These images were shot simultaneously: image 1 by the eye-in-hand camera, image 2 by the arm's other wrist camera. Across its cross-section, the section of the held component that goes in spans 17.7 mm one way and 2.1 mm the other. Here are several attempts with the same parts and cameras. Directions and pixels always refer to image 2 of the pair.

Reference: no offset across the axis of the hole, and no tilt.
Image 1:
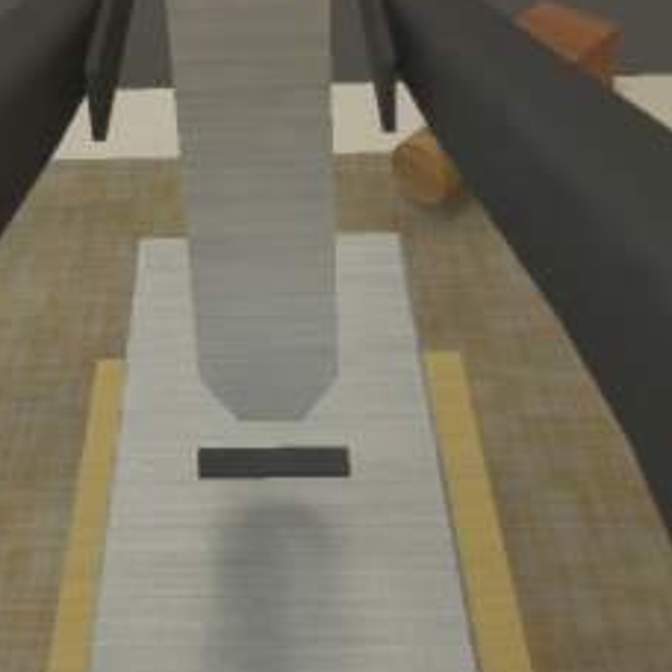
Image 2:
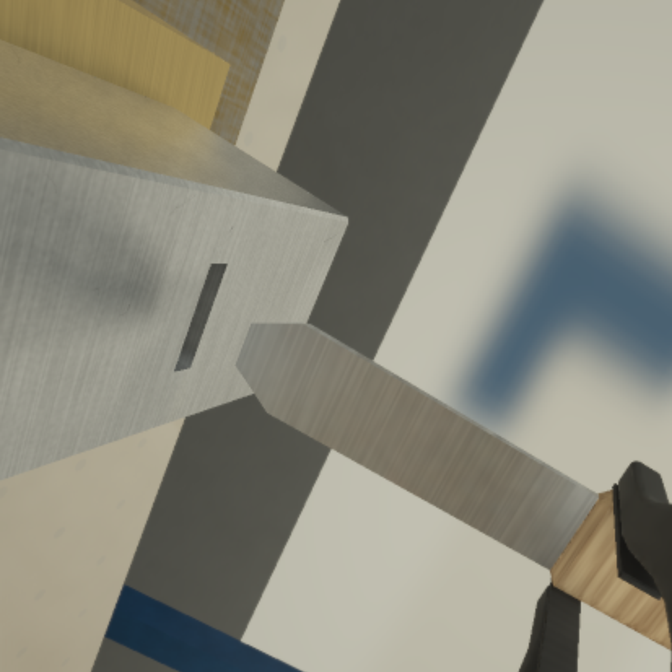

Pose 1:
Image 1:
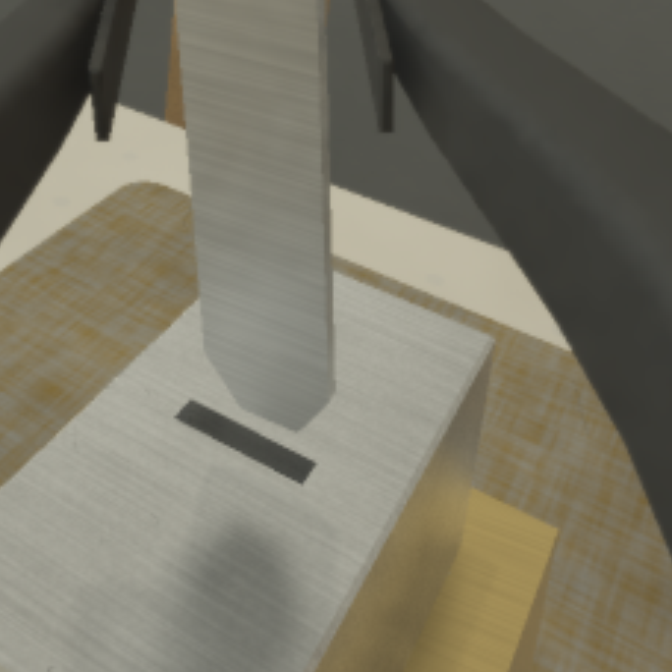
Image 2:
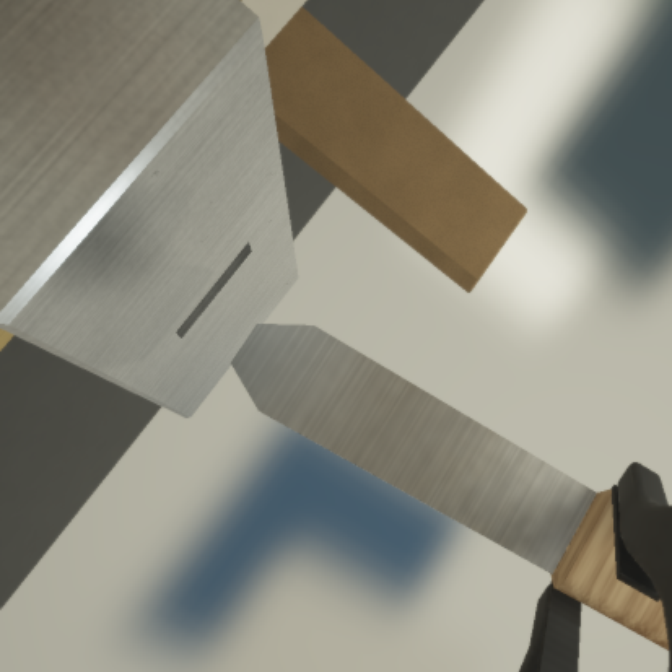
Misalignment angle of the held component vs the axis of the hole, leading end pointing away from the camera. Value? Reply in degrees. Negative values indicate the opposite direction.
10.6

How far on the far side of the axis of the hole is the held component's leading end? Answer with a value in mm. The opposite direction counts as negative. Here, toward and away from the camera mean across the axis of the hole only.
-5.1

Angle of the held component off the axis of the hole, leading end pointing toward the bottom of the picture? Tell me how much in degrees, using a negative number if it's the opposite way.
4.4

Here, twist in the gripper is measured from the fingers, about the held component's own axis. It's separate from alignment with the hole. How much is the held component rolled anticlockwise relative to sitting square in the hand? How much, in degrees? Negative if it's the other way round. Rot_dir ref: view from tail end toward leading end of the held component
-27.9

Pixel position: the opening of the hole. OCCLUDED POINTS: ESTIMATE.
[215, 290]

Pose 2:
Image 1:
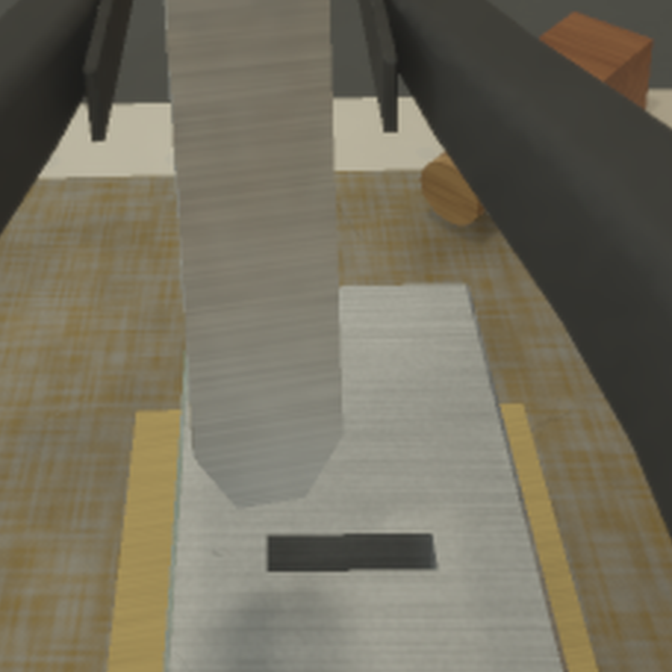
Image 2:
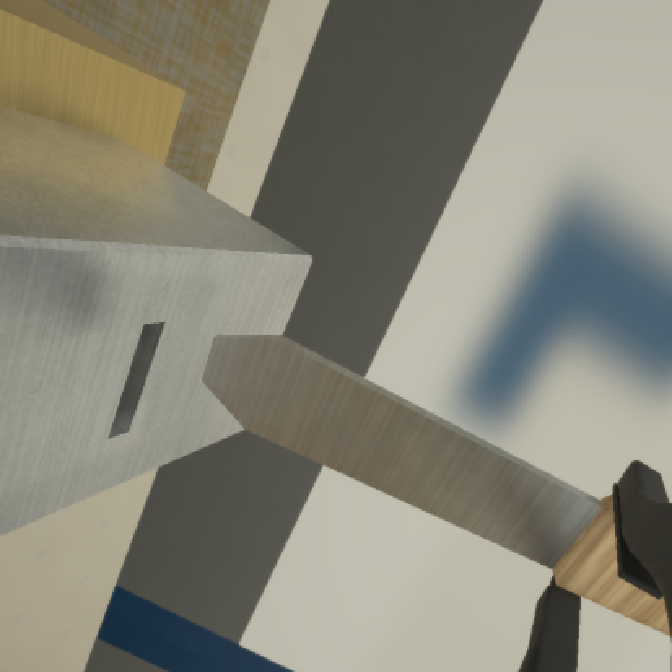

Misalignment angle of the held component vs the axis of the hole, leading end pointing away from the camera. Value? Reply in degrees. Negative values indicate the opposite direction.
-9.5

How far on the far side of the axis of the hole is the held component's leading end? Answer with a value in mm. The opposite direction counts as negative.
-3.8

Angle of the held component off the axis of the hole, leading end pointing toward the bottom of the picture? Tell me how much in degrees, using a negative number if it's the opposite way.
4.5

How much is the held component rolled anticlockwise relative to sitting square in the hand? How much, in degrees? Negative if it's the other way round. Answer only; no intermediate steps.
11.5

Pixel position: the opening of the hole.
[136, 381]

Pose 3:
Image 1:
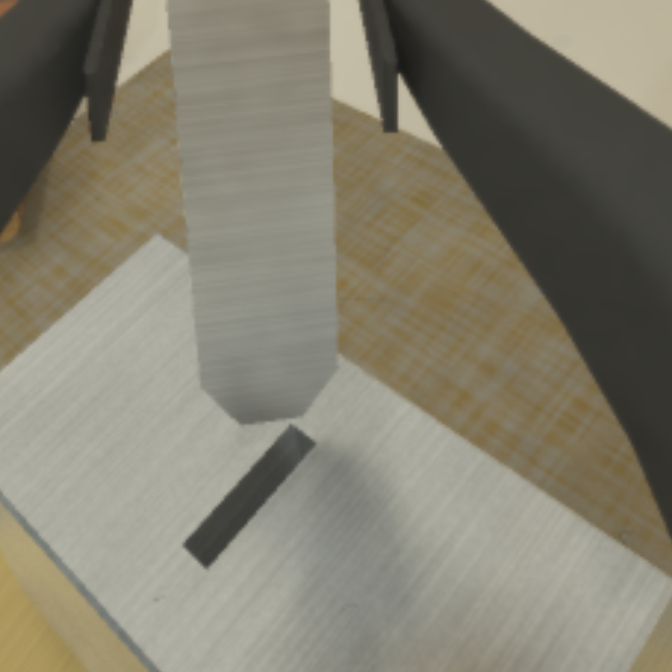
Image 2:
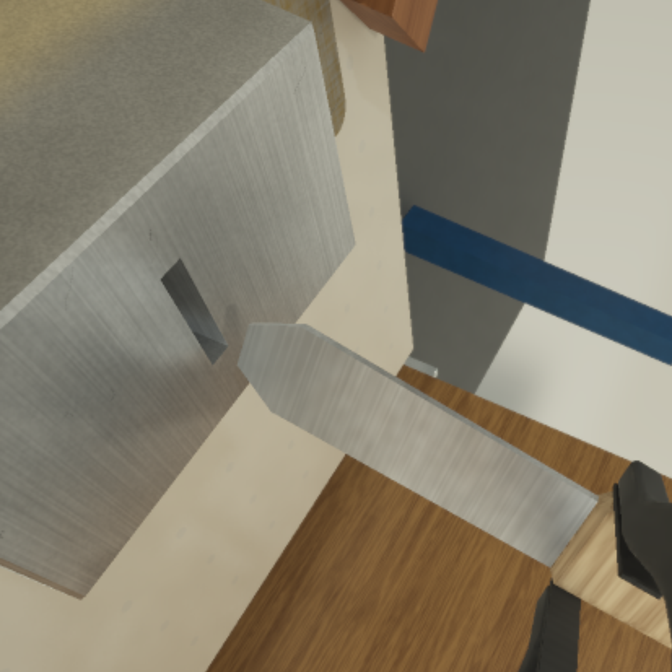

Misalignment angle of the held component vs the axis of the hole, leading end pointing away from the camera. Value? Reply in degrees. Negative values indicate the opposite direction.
-8.0

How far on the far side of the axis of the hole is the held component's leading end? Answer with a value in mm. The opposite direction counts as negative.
7.9

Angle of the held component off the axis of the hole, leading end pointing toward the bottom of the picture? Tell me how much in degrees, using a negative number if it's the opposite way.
-7.6

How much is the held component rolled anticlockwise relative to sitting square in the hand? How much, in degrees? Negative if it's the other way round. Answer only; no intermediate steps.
8.4

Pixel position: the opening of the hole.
[197, 316]

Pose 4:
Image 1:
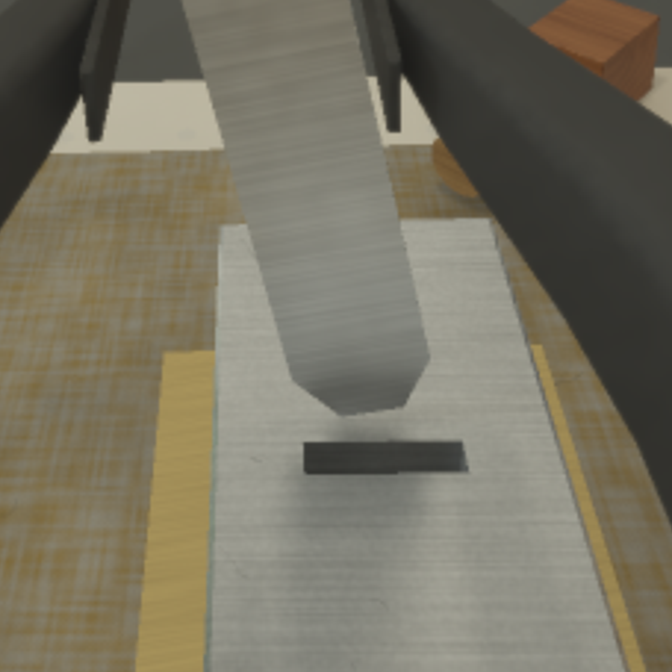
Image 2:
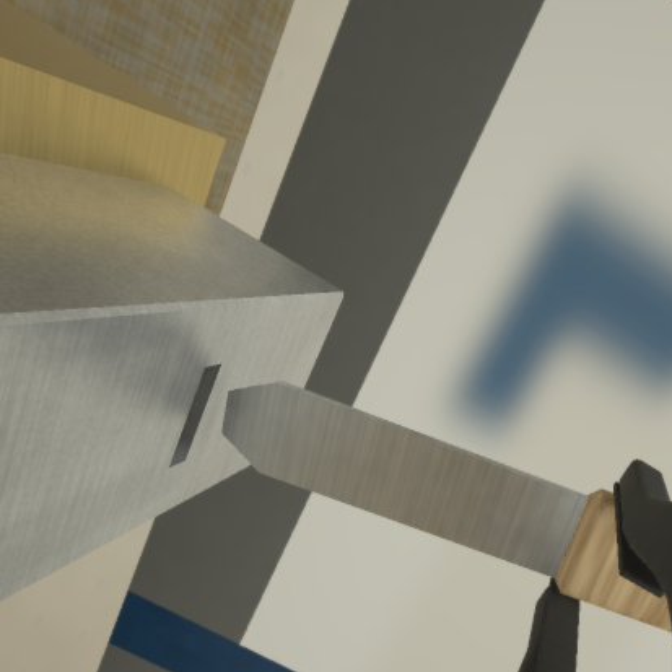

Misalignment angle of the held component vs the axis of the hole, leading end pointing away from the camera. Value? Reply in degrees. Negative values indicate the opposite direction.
5.0

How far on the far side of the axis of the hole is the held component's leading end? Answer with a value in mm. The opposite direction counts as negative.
4.3

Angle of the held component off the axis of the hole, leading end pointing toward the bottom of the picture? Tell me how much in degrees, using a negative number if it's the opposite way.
9.1

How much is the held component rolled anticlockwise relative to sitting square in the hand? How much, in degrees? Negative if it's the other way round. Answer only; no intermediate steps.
0.0

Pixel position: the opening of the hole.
[194, 416]
